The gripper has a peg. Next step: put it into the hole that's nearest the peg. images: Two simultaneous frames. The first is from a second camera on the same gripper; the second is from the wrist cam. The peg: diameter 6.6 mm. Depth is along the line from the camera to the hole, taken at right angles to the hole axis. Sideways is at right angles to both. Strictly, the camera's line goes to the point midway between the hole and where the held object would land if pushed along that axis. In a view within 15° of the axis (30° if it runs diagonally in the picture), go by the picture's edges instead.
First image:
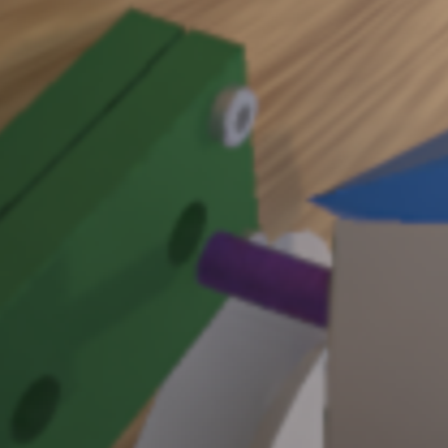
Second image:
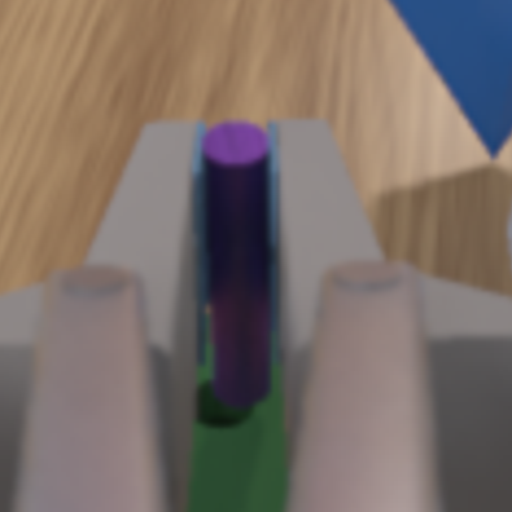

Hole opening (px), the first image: (187, 233)
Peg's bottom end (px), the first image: (211, 258)
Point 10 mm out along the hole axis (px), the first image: (275, 264)
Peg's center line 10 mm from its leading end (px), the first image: (299, 289)
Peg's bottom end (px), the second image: (242, 385)
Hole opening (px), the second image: (221, 403)
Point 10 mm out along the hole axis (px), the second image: (218, 342)
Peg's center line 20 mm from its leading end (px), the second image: (238, 255)
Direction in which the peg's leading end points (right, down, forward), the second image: [0.03, 0.74, 0.67]
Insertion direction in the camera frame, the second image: [0.03, 0.74, 0.67]
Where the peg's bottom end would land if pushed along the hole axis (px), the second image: (242, 401)
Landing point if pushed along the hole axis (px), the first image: (188, 249)

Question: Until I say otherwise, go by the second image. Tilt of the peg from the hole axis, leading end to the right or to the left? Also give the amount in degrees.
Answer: 0°

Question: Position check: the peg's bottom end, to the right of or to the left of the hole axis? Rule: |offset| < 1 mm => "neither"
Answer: Right

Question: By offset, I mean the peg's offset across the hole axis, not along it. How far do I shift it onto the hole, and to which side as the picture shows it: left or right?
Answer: 2.5 mm to the left

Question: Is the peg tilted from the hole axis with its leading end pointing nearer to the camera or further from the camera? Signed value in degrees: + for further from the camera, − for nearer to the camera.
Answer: 0

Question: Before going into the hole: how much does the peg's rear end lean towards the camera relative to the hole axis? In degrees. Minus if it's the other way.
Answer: 0
